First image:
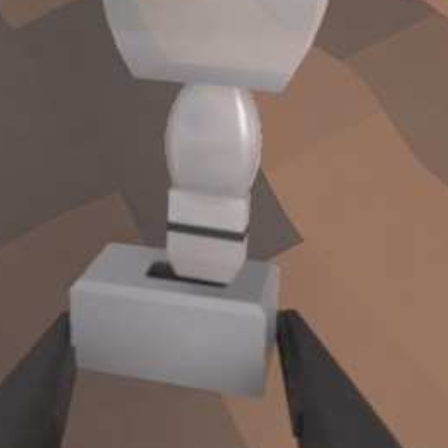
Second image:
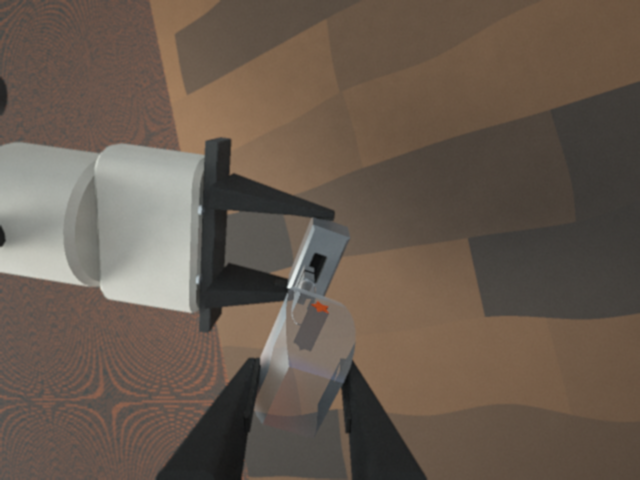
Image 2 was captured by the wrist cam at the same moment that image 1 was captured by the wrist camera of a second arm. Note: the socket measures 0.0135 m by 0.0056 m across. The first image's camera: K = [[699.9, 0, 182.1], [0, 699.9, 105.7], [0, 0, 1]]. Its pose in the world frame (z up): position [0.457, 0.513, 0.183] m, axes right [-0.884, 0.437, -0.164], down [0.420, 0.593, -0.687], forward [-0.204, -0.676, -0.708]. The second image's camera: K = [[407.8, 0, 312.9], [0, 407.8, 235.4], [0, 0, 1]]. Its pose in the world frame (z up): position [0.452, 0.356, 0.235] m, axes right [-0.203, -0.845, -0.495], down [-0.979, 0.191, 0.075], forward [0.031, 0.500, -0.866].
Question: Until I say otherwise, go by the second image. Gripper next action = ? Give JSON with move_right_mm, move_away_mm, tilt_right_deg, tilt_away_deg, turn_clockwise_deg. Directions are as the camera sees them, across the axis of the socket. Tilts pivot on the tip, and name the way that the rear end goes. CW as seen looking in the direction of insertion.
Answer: {"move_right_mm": 5.0, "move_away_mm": -2.1, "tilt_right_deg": -1, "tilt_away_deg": -2, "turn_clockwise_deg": -1}

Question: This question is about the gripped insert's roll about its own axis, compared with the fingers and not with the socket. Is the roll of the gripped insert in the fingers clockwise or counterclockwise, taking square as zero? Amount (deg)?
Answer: Clockwise, 21 degrees

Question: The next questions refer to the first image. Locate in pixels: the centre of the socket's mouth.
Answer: x=188, y=273

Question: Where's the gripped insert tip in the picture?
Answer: x=205, y=274

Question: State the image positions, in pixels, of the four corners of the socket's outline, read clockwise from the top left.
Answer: x=155, y=261, x=230, y=271, x=224, y=286, x=146, y=276

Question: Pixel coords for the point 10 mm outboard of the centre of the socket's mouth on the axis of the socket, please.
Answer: x=189, y=219

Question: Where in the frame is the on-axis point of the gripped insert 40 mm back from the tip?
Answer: x=219, y=31

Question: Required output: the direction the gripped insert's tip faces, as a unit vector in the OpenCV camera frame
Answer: [-0.05, 0.97, 0.23]

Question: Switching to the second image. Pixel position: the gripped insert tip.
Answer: x=304, y=274

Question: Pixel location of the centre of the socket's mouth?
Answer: x=315, y=268

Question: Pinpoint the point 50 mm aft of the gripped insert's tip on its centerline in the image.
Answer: x=302, y=345

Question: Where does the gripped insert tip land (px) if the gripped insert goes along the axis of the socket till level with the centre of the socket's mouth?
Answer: x=304, y=272

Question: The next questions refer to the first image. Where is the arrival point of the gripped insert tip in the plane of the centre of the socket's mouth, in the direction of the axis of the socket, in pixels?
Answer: x=204, y=287
